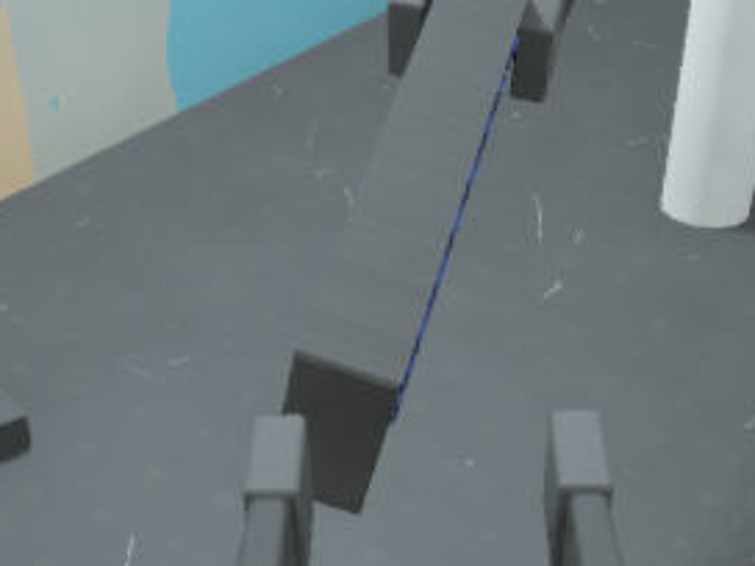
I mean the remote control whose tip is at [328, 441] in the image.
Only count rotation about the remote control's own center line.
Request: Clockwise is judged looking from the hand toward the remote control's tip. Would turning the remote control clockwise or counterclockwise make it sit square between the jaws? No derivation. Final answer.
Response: Clockwise

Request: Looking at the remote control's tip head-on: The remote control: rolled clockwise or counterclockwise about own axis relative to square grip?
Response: Clockwise

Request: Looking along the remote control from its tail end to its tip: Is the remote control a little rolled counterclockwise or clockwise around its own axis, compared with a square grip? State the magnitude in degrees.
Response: Counterclockwise, 10 degrees
